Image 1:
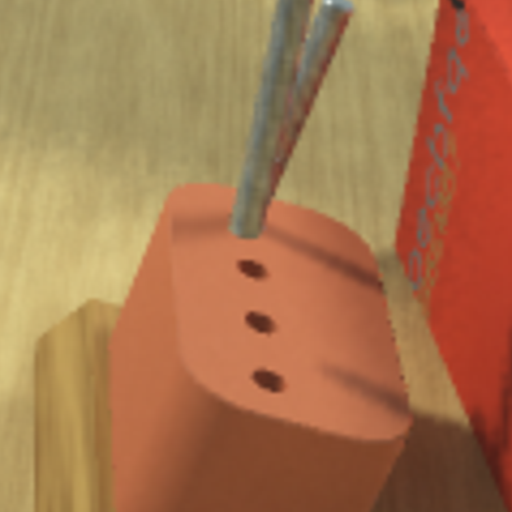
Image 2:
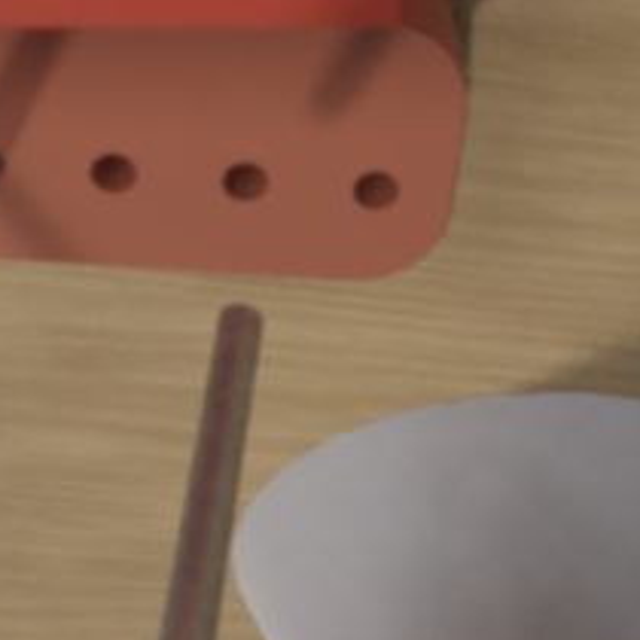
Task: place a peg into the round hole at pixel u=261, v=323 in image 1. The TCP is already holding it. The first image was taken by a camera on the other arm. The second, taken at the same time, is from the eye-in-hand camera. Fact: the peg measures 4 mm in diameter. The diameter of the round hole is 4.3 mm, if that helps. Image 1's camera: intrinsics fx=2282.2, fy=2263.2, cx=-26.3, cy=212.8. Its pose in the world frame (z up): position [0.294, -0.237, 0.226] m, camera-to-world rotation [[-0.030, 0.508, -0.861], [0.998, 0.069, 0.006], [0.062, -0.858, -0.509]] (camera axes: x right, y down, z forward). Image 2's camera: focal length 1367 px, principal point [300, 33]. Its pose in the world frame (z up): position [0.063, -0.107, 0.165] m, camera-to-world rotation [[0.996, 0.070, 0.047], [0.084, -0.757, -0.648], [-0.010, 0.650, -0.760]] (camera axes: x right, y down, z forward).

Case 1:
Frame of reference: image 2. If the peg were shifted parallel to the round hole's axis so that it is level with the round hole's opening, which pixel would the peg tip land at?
[245, 237]
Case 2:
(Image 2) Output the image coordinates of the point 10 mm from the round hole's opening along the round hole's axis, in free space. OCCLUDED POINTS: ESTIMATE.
[242, 247]
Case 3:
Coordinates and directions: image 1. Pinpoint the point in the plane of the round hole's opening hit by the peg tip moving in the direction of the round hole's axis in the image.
[211, 311]
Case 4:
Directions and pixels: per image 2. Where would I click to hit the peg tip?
[241, 316]
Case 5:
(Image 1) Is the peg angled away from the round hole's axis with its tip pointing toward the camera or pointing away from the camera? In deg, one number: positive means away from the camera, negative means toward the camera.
-2
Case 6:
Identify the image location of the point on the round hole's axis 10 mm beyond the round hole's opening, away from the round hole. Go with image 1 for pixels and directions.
[290, 255]
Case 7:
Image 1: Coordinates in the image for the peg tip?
[244, 233]
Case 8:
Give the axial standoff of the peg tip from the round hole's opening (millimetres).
11.5 mm
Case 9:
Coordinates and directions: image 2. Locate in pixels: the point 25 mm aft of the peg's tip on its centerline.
[198, 575]
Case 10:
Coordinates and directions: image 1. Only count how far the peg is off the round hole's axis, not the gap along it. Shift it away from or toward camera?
Away
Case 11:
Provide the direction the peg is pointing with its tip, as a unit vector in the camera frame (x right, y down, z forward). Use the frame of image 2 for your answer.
[0.09, -0.58, 0.81]
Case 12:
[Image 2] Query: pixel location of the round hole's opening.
[245, 182]
